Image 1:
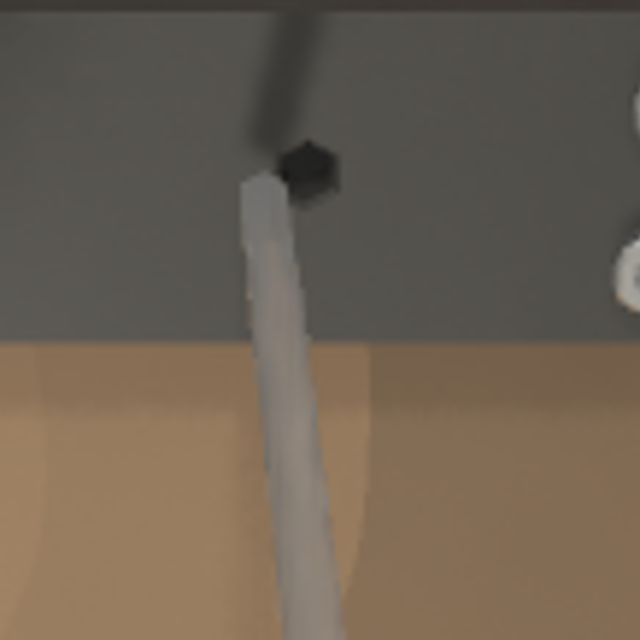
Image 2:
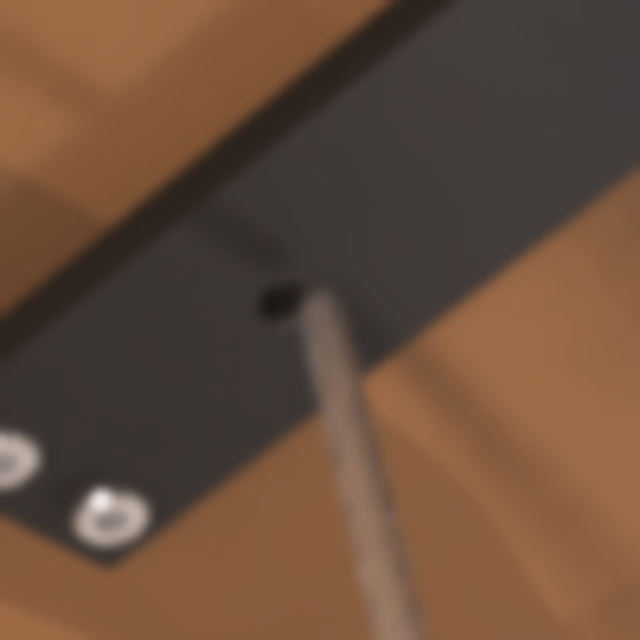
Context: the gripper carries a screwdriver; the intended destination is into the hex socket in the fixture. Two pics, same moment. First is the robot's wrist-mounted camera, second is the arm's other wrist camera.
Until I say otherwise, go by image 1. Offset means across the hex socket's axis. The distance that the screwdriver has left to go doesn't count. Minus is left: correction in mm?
3 mm

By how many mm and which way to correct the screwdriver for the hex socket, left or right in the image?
3 mm right

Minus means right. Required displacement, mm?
-3 mm
